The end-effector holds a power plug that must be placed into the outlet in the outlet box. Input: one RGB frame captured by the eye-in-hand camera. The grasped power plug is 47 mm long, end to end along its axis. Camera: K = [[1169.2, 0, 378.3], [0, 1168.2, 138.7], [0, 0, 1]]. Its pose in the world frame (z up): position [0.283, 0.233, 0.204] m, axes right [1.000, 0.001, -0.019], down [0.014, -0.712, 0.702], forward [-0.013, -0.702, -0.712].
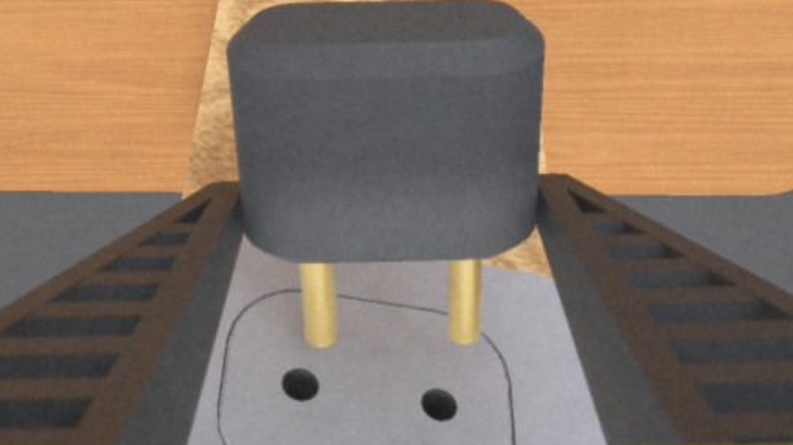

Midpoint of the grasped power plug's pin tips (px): (392, 337)
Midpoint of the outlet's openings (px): (370, 394)
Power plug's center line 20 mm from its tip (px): (389, 214)
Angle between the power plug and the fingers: 75°
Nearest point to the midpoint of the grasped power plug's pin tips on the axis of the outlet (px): (380, 370)
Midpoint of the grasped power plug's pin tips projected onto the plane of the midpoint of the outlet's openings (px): (382, 362)
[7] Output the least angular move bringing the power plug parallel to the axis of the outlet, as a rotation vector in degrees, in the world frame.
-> [14, -3, -15]
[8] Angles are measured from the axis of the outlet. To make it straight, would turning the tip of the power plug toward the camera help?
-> No
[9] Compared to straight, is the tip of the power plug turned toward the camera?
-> Yes
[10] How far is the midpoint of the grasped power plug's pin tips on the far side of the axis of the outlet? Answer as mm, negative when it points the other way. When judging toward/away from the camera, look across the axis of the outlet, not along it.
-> 6
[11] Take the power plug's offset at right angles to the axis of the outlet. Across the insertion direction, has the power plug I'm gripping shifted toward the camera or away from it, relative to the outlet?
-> It has shifted away from the camera.
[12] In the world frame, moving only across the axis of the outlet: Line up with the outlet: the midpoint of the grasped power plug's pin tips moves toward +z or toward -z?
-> +z
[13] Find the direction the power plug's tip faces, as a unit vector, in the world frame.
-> [0.03, -0.97, 0.24]
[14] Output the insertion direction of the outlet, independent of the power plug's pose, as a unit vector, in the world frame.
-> [-0.22, -0.97, 0.00]
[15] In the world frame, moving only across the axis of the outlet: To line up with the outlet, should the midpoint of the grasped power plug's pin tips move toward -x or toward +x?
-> -x
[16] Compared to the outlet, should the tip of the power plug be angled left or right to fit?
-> Left.
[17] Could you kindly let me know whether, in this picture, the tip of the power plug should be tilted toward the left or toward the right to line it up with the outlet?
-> The tip should be tilted toward the left.
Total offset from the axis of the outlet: 6 mm
